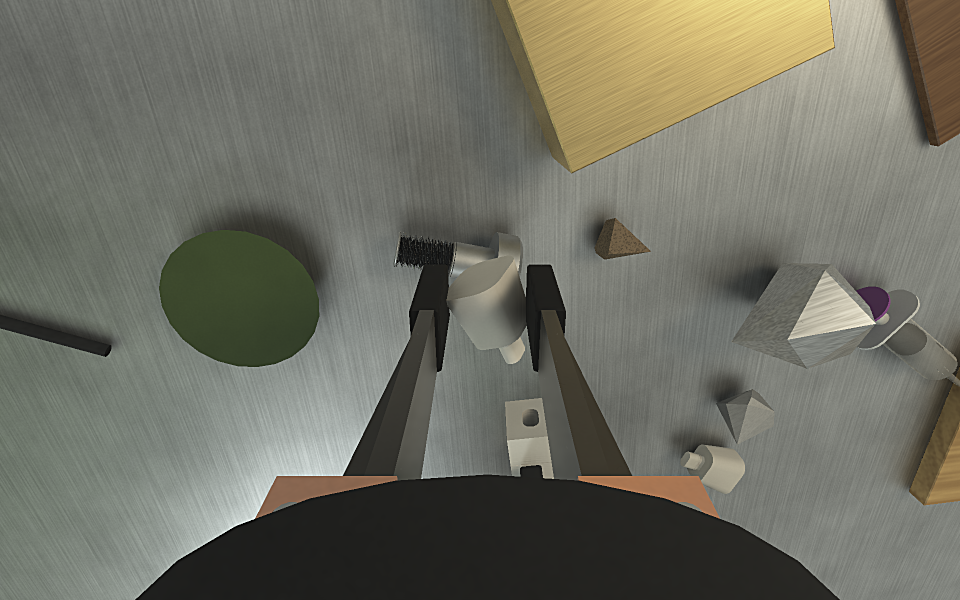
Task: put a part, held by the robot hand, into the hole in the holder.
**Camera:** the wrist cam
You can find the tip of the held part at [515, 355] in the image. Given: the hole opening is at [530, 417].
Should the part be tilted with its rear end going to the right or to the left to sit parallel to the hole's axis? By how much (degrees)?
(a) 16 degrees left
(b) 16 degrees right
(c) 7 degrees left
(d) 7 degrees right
b

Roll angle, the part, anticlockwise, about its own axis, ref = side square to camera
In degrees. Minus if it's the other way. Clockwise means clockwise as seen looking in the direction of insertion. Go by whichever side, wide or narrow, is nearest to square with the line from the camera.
-34

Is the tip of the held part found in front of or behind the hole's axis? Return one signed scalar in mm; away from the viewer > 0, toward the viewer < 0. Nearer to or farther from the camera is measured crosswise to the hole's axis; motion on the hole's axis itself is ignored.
-2.7

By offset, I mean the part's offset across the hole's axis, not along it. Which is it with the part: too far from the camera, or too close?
Too close to the camera, 2.7 mm.

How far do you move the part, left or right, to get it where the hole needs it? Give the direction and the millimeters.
2.5 mm right

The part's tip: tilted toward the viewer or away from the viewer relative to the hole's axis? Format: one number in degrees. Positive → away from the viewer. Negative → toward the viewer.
-1

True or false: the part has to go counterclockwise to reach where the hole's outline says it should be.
True.

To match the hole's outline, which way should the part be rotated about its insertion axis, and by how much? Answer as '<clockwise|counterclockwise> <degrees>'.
counterclockwise 24

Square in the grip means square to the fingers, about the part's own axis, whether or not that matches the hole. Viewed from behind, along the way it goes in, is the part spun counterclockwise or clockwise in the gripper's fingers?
clockwise

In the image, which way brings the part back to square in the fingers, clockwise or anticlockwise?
anticlockwise
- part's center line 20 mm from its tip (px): [491, 305]
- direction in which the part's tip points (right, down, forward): [0.40, 0.83, 0.38]
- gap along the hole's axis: 28.0 mm
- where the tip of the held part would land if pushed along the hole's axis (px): [524, 423]
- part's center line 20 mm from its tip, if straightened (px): [509, 301]
